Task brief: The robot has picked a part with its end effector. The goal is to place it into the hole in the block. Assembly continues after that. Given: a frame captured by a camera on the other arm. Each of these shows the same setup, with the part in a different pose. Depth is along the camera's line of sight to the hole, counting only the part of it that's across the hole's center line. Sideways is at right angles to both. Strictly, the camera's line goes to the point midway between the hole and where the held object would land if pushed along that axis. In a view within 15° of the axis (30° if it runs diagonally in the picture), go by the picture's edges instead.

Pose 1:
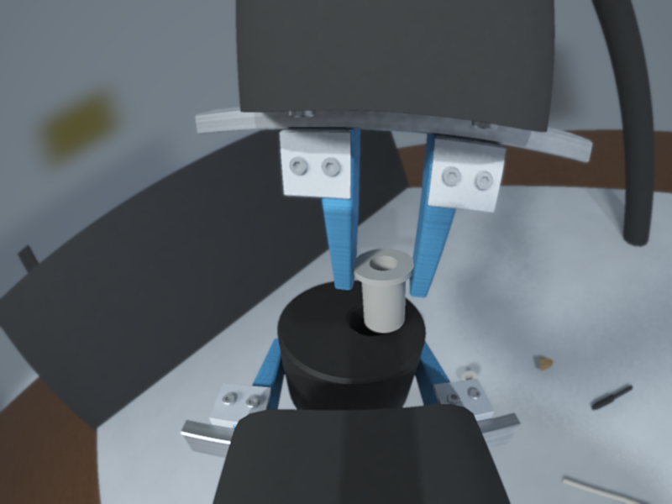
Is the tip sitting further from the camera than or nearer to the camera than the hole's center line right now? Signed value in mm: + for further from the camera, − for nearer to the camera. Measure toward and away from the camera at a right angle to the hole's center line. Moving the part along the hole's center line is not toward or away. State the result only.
-2.1
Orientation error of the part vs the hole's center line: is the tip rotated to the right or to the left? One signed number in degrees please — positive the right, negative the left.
6
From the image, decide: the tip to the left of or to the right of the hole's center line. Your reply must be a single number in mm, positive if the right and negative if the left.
4.9
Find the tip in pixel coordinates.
(384, 318)
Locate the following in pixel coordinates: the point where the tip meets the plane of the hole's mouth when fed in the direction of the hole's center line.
(383, 324)

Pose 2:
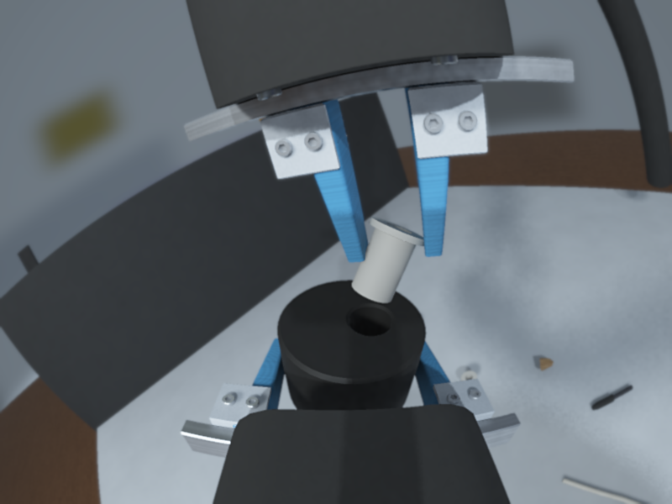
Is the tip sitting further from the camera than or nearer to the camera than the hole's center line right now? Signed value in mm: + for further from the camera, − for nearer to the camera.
-2.1
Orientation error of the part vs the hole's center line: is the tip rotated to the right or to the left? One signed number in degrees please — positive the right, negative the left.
-18
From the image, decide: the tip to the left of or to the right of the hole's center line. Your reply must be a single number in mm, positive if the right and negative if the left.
-0.5
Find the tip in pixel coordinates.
(371, 291)
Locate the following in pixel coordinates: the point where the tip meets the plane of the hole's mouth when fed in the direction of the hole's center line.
(368, 322)

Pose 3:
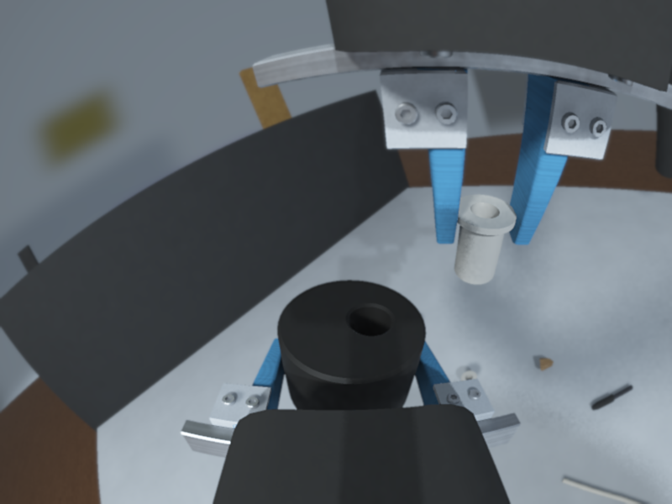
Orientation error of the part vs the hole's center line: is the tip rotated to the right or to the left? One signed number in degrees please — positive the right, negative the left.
5
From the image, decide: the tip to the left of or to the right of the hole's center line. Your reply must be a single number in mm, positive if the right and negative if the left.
32.4
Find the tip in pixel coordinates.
(474, 269)
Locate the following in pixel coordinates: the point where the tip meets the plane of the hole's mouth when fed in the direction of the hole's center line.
(458, 320)

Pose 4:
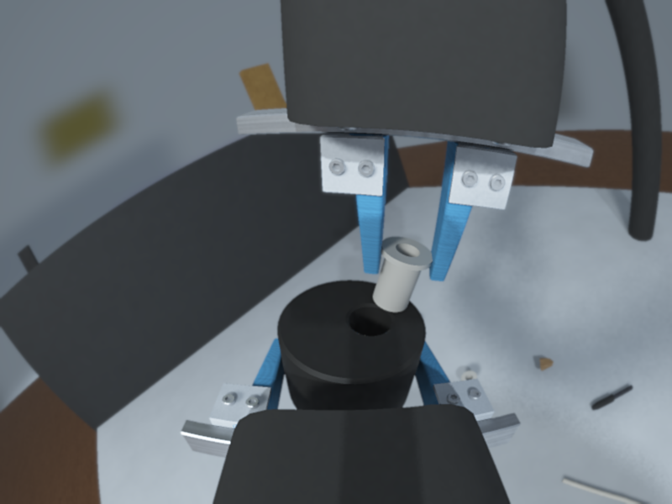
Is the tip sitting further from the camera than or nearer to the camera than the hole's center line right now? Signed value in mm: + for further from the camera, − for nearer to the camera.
10.9
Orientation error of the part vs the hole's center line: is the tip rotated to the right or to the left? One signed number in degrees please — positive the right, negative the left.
-10
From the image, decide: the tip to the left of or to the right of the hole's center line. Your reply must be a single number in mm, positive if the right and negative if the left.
6.6
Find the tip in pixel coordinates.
(390, 299)
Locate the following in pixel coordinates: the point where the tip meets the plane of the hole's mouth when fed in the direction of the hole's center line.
(390, 302)

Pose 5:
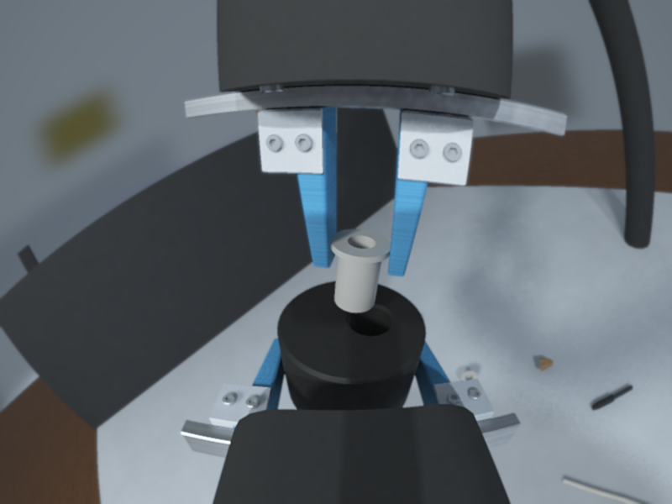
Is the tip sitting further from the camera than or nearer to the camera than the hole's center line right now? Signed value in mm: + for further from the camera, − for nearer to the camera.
1.2
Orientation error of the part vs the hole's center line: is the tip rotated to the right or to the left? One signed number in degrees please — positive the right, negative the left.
-4
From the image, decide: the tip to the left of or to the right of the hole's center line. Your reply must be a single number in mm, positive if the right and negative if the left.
-6.2
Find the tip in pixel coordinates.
(354, 299)
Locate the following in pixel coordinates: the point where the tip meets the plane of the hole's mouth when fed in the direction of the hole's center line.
(353, 315)

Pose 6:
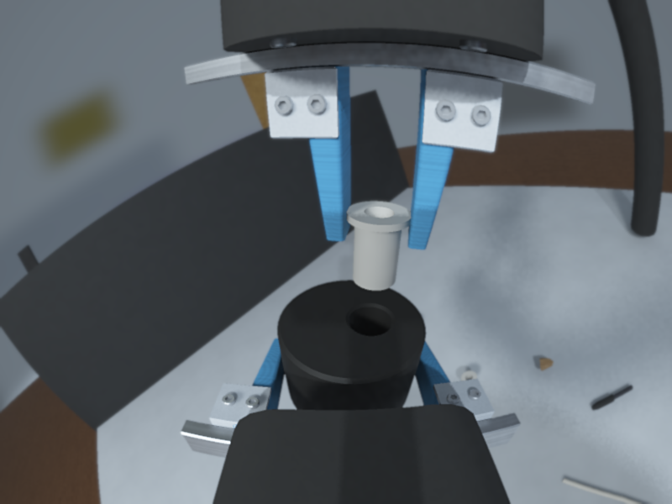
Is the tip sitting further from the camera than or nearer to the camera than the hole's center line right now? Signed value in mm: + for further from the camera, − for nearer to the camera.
0.0
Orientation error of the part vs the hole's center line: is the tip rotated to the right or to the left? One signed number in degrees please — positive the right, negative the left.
0
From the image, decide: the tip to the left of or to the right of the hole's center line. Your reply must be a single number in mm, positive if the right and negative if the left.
0.0
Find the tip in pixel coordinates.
(374, 277)
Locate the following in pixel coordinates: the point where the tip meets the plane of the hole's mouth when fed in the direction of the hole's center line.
(370, 318)

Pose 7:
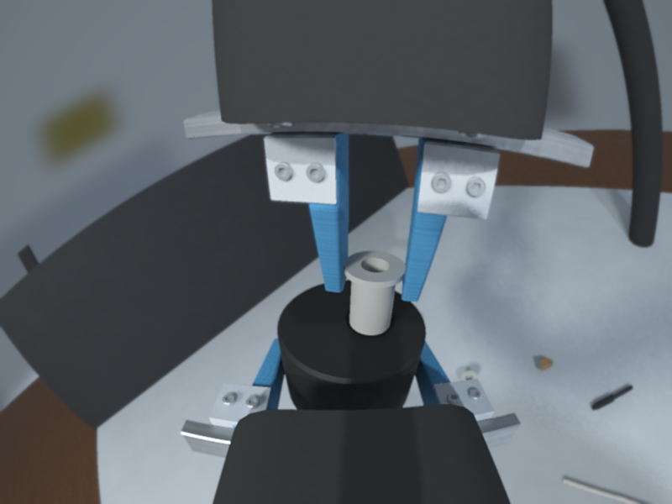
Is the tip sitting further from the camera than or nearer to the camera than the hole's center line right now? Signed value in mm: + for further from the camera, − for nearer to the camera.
-3.6
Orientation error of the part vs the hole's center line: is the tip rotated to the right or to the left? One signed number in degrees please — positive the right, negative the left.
0
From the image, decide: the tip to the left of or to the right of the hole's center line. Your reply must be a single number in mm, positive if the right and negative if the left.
-0.1
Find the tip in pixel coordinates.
(369, 321)
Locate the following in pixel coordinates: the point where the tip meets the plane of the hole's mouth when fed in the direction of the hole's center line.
(369, 325)

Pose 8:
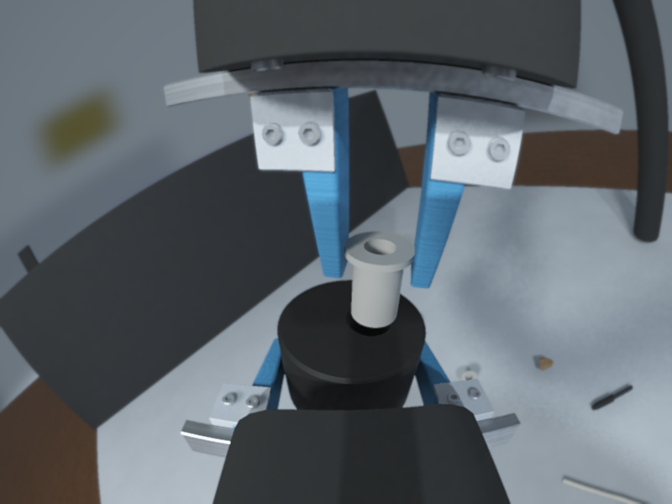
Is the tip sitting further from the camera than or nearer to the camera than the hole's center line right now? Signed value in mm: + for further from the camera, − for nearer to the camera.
-10.3
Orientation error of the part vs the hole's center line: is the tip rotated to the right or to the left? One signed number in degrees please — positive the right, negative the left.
0
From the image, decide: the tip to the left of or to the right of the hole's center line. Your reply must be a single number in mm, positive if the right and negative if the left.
1.0
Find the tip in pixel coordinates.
(374, 311)
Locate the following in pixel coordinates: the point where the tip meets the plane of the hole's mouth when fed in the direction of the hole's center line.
(371, 339)
